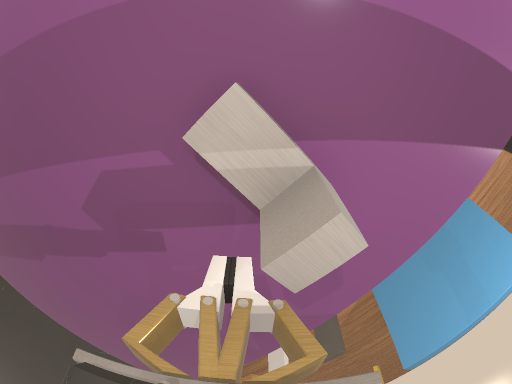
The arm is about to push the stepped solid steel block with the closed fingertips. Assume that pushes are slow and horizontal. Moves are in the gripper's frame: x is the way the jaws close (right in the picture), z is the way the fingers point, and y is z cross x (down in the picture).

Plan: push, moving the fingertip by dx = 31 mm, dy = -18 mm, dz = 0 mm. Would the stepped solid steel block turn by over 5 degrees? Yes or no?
Yes

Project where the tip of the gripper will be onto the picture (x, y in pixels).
(290, 243)

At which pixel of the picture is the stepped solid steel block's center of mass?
(283, 191)

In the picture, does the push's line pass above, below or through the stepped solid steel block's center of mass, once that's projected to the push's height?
Below it

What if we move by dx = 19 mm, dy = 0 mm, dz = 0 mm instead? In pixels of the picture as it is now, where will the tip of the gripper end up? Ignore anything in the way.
(266, 268)

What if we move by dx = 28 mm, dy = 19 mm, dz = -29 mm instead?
(282, 328)

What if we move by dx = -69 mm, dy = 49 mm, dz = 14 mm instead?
(148, 290)

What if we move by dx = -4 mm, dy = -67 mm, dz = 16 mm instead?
(224, 140)
